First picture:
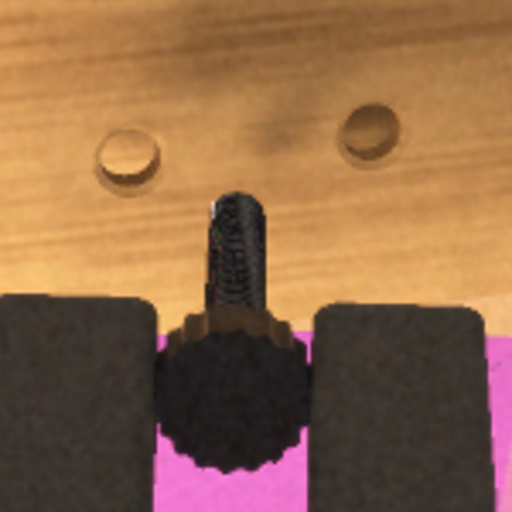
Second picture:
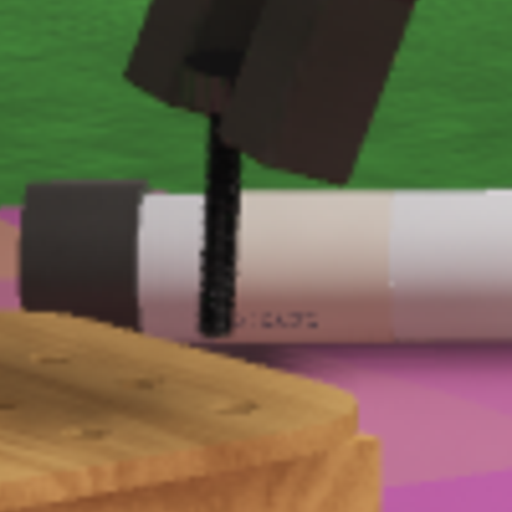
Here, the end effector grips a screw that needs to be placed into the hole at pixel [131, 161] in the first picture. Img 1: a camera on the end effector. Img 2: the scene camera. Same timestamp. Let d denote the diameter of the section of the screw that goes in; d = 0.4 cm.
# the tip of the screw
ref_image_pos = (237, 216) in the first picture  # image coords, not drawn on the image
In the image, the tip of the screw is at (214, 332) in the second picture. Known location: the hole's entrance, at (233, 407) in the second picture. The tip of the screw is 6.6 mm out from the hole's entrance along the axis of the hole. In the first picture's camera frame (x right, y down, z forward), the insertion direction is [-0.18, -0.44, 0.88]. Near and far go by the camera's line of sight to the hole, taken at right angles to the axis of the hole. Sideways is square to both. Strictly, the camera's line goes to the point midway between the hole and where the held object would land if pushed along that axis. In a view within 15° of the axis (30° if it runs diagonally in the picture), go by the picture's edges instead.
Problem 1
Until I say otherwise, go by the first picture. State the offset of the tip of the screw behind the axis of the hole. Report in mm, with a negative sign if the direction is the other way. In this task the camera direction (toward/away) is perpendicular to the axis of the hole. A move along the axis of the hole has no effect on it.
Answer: 4.0
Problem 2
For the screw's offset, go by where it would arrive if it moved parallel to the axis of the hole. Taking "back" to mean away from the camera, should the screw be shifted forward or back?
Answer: forward
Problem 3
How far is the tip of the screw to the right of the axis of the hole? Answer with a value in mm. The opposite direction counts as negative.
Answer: 5.3
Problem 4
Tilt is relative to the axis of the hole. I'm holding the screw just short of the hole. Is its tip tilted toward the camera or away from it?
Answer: Away from the camera.
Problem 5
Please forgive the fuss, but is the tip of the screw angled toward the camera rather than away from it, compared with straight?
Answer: No
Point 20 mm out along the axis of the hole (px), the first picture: (176, 278)
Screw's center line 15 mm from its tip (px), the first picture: (235, 304)
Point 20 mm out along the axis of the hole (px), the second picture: (228, 215)
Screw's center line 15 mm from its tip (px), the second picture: (222, 195)
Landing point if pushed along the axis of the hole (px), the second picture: (216, 394)
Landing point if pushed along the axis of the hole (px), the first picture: (221, 180)
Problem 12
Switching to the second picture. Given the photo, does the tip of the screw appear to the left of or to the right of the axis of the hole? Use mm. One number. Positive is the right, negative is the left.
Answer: -1.7
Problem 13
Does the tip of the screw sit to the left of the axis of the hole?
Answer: Yes
